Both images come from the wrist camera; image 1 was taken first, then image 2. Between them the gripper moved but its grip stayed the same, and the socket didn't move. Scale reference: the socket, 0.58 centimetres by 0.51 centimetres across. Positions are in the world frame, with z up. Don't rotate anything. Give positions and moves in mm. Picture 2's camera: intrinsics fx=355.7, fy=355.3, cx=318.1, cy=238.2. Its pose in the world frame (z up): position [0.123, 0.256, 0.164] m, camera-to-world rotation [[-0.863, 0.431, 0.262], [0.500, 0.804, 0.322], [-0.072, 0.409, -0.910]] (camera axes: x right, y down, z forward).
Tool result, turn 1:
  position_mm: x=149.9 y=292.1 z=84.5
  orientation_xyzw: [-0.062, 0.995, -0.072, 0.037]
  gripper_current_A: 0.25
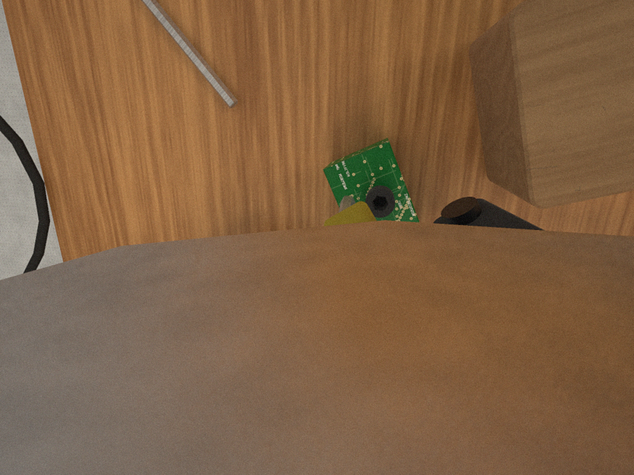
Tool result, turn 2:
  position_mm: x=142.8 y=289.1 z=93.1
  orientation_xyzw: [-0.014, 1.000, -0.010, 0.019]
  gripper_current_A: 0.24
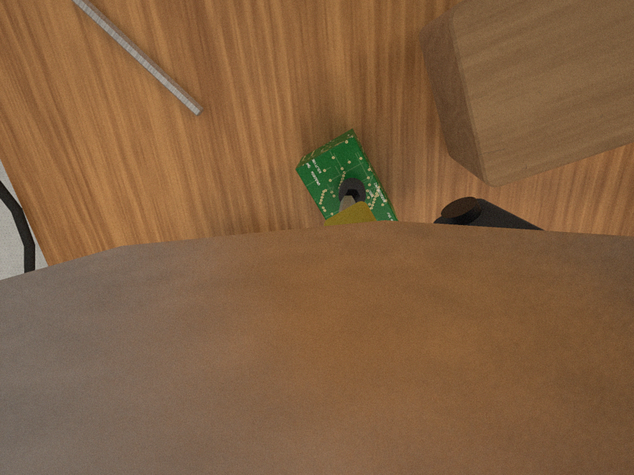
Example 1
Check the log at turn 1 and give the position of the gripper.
x=149.9 y=292.1 z=84.5

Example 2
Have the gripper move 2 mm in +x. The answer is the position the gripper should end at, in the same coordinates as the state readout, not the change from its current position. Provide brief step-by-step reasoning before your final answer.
Now at x=142.8 y=289.1 z=93.1
Move by x=2.0 y=0.0 z=0.0
x: 142.8 + 2.0 = 144.8
y: 289.1 + 0.0 = 289.1
z: 93.1 + 0.0 = 93.1
So: x=144.8 y=289.1 z=93.1

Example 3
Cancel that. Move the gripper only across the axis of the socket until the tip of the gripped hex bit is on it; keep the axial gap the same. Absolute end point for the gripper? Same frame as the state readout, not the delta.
x=142.7 y=292.4 z=93.1
